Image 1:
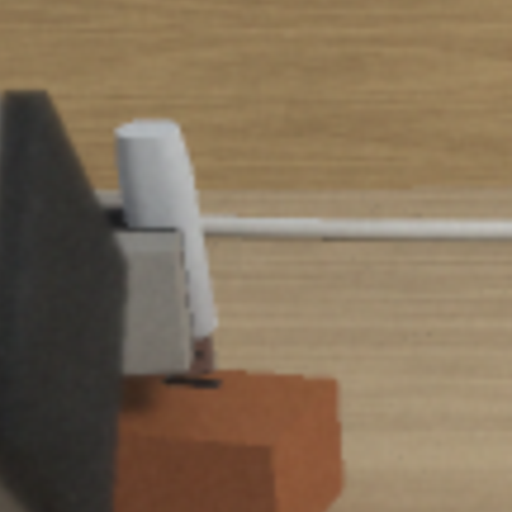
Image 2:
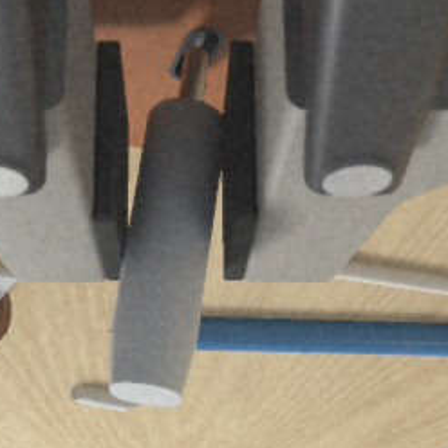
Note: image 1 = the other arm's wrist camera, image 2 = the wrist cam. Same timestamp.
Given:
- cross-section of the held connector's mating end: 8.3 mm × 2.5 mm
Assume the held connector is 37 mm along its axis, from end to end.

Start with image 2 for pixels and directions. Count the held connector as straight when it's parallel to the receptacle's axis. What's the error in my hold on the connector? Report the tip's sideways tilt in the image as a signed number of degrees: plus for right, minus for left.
8°

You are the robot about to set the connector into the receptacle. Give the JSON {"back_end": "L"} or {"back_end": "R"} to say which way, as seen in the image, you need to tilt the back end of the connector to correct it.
{"back_end": "R"}

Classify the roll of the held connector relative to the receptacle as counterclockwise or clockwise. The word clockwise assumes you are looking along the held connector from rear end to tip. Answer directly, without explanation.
Counterclockwise

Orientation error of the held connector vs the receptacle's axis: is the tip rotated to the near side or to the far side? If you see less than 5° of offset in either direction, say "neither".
neither

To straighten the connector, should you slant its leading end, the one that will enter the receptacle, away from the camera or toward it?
toward

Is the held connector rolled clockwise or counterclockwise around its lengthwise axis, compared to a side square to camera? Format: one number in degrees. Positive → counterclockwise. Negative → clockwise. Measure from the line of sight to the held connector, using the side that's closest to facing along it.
4

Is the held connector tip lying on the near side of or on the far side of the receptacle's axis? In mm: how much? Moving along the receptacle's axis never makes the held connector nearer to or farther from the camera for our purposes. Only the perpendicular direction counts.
0 mm
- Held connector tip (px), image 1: (190, 371)
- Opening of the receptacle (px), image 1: (192, 382)
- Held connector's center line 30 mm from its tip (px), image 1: (156, 178)
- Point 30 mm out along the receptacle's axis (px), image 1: (169, 181)
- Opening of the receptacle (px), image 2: (195, 55)
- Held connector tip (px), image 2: (196, 69)
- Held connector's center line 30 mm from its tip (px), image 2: (155, 327)
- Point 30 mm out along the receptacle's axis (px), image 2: (197, 317)
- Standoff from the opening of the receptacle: 2 mm
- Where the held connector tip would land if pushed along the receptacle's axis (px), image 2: (196, 55)
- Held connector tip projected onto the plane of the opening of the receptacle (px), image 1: (191, 382)
